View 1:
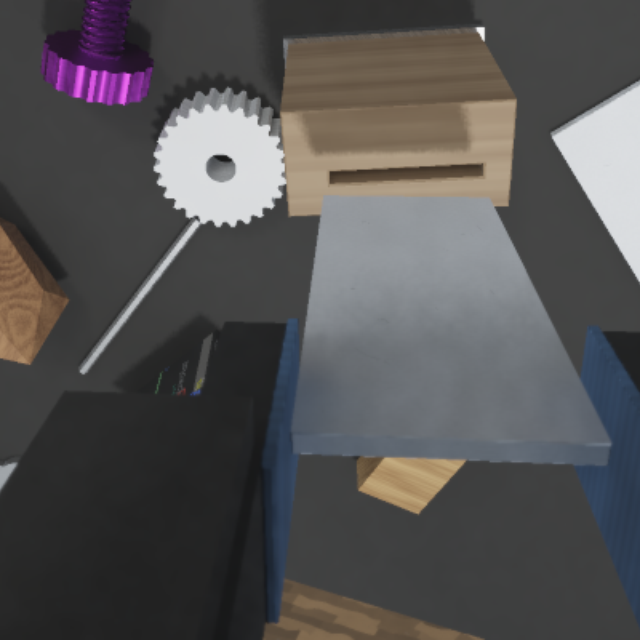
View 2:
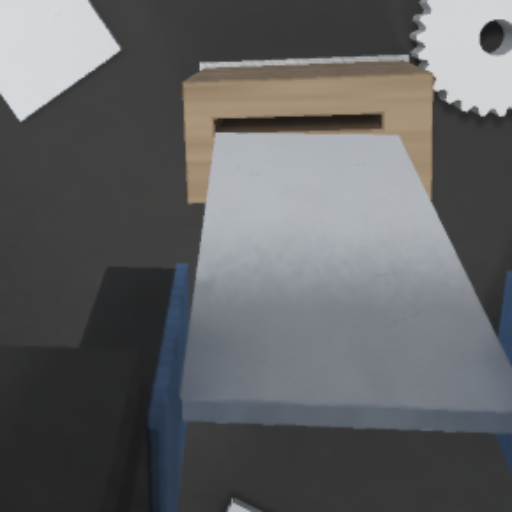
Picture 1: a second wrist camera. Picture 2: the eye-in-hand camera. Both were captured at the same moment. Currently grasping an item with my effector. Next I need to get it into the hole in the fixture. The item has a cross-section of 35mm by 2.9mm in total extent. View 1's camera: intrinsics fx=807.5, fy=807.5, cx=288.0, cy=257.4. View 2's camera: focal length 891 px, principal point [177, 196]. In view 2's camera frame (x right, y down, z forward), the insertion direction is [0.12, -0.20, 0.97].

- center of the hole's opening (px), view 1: [406, 174]
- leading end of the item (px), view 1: [405, 202]
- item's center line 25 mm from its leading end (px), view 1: [412, 243]
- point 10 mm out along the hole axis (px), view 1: [410, 194]
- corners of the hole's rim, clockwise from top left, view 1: [329, 172], [483, 164], [483, 177], [329, 184]
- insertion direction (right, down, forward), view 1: [0.04, -0.53, 0.85]
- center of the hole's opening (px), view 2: [297, 124]
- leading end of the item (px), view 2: [305, 140]
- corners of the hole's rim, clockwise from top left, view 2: [213, 119], [382, 113], [382, 129], [214, 134]
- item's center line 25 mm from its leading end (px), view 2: [313, 186]
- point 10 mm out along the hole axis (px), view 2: [297, 130]
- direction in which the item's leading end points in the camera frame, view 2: [0.08, -0.37, 0.93]
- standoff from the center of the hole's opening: 16.1 mm
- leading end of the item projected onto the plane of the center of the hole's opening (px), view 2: [304, 130]
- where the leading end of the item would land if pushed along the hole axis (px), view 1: [399, 170]
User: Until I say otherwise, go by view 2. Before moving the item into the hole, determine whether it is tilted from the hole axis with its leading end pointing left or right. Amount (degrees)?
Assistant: 2° left
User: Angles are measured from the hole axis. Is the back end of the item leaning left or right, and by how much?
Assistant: Right, 2°
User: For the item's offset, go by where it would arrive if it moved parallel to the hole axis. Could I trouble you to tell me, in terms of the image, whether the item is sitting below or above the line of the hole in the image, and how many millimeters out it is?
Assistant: Below, 1.2 mm
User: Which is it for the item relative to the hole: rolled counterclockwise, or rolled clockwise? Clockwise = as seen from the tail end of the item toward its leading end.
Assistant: clockwise
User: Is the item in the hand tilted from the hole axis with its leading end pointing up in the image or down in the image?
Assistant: up
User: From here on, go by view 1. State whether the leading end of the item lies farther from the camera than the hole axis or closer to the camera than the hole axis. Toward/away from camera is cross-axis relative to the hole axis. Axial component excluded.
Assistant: closer
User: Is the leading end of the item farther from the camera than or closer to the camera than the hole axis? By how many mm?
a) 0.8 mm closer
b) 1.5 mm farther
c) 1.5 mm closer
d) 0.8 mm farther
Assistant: c
